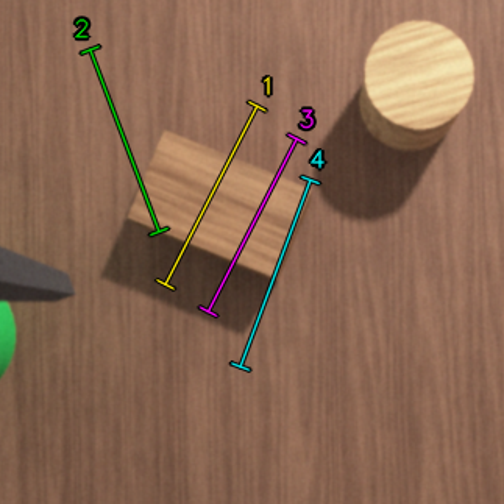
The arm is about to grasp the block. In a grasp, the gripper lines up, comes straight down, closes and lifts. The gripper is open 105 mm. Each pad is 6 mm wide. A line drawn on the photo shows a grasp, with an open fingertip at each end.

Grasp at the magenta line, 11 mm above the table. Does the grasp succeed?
Yes
